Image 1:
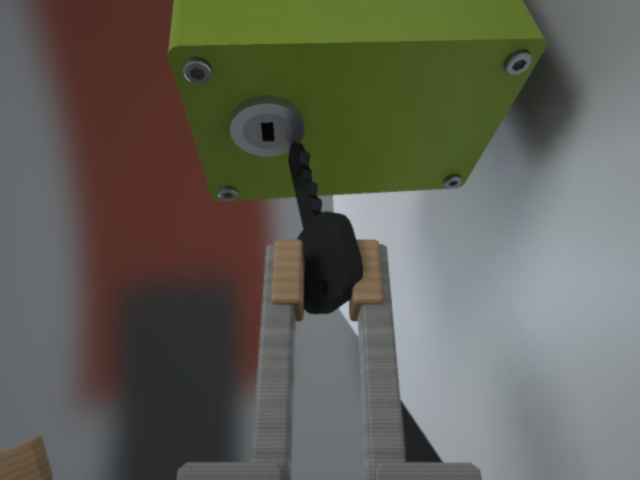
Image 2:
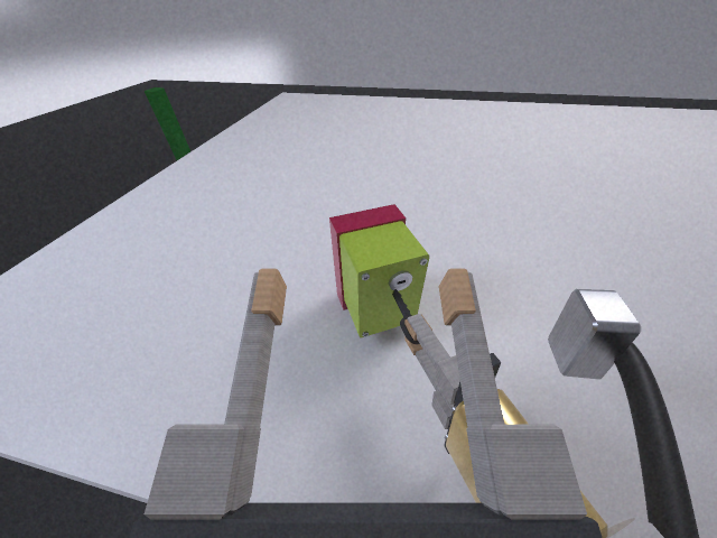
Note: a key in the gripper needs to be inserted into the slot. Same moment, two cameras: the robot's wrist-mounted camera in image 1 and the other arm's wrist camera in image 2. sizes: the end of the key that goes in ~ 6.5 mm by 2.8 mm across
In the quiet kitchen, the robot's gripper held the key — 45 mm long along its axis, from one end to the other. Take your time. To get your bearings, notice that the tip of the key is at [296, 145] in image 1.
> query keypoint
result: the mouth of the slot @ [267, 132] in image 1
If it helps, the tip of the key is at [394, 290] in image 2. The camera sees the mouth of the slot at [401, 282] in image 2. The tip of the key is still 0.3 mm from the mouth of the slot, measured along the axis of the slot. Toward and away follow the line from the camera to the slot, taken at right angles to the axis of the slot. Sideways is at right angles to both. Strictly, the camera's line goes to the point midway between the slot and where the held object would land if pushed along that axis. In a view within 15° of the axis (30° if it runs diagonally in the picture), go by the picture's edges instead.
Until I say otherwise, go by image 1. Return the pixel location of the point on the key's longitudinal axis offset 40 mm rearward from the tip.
[329, 282]

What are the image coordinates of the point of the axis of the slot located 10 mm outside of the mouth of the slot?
[269, 163]

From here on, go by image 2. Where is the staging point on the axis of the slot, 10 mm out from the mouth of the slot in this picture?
[407, 291]

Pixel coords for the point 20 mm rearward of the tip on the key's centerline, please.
[405, 311]

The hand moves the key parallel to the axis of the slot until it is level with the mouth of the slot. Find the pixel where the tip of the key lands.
[394, 290]

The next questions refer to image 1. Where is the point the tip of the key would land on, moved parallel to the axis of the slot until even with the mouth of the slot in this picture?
[296, 144]

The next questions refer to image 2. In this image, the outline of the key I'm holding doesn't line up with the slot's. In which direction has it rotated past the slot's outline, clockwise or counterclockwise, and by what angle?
Clockwise, 28°.

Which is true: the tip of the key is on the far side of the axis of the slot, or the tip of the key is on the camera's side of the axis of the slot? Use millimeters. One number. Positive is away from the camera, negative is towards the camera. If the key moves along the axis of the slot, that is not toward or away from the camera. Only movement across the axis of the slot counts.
+4.5

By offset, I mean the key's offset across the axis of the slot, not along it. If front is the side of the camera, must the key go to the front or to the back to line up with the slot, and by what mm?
To the front, 4.5 mm.

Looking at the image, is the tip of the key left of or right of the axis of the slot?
left

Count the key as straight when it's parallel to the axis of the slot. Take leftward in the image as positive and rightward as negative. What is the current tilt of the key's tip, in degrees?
-3°

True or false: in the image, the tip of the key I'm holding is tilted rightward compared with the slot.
True

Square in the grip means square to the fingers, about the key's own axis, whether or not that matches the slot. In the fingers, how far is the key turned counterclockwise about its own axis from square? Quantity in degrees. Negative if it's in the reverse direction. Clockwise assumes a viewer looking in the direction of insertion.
-31

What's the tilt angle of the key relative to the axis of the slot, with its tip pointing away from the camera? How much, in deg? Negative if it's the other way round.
-6

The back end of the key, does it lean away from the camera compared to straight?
Yes
